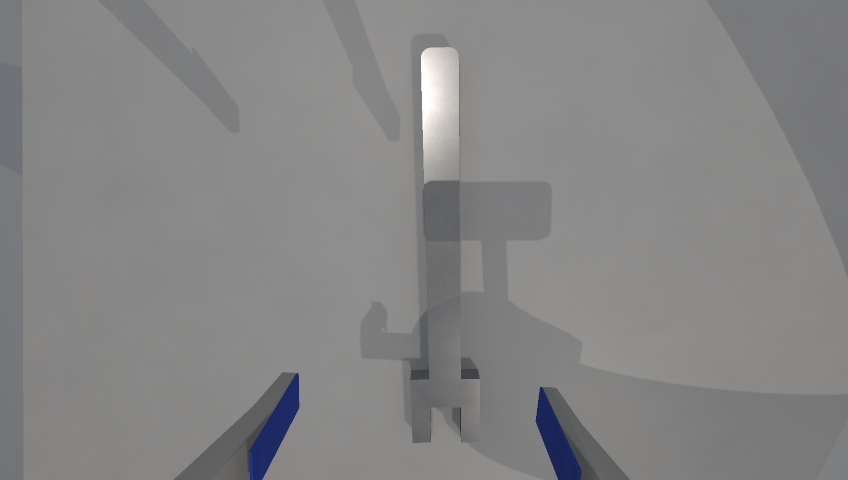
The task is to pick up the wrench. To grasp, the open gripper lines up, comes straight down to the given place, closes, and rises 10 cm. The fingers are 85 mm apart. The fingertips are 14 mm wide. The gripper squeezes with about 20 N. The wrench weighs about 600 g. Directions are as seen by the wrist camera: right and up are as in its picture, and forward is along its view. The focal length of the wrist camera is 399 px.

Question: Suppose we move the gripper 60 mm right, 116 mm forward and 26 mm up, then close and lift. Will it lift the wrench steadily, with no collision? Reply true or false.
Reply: false

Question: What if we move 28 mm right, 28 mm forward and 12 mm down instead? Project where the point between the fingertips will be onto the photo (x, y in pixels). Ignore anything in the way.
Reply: [484, 399]

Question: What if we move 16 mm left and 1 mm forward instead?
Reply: [374, 397]

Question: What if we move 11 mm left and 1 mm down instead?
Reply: [386, 400]
